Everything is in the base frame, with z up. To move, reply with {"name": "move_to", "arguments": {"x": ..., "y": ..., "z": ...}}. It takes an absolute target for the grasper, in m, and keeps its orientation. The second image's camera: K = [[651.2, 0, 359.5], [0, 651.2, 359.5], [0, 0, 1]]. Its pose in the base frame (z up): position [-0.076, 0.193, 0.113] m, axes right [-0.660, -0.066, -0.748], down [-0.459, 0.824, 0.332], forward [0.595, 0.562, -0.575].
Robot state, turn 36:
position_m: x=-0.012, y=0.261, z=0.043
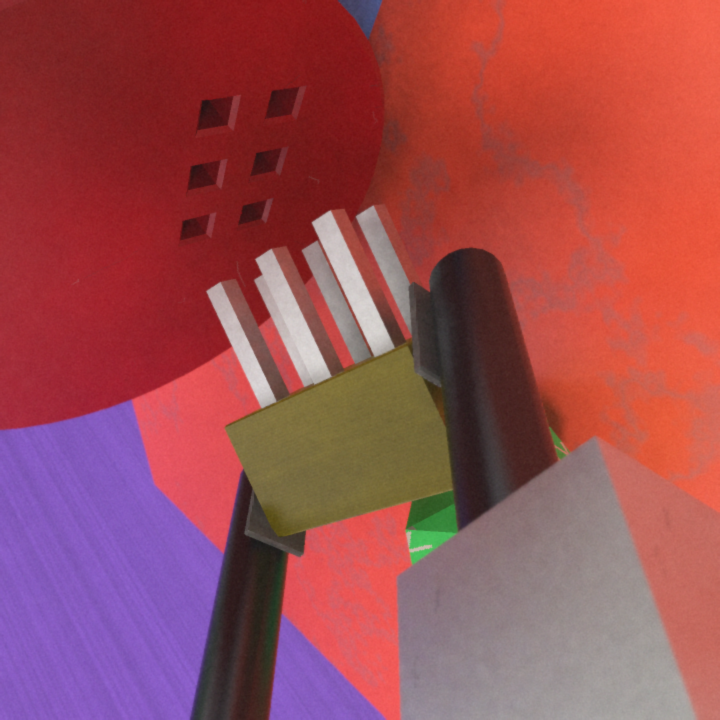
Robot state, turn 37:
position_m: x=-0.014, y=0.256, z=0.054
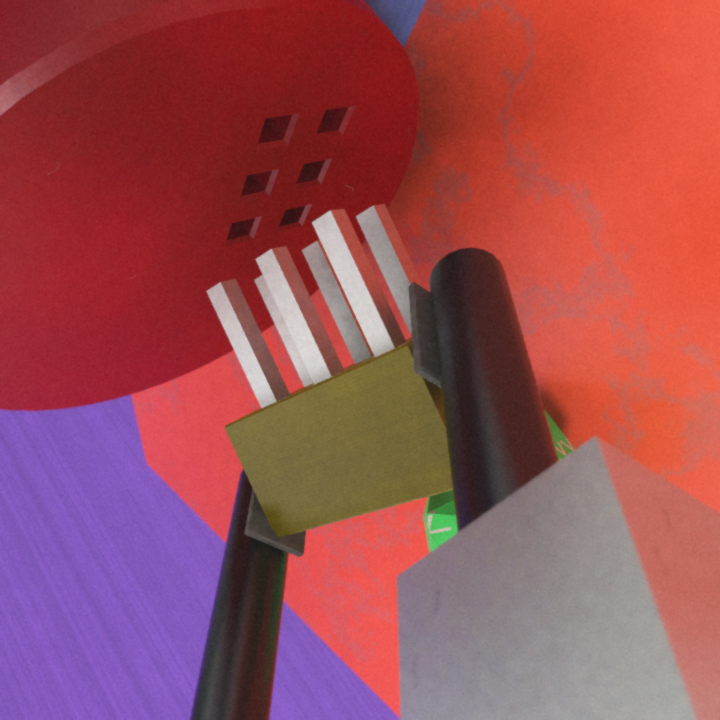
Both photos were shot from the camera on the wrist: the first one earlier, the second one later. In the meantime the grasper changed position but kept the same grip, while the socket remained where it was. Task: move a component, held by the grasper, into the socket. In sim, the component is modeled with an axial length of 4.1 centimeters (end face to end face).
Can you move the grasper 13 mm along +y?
{"name": "move_to", "arguments": {"x": -0.014, "y": 0.269, "z": 0.054}}
